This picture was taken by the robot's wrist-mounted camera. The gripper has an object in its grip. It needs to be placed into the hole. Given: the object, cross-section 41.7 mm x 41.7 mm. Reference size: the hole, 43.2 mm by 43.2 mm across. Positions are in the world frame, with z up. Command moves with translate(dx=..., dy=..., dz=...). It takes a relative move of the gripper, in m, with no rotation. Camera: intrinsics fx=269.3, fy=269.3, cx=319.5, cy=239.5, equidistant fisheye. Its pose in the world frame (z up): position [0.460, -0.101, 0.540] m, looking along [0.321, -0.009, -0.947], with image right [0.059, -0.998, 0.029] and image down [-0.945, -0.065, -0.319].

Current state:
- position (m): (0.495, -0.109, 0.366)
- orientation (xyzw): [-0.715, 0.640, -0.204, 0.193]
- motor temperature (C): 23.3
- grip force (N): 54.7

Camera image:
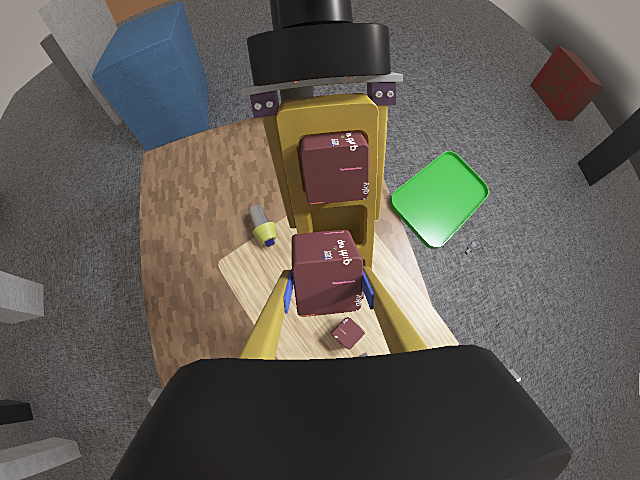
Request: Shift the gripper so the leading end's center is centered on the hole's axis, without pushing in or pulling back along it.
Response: translate(dx=0.002, dy=-0.015, dz=0.000)

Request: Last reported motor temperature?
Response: 23.3 C
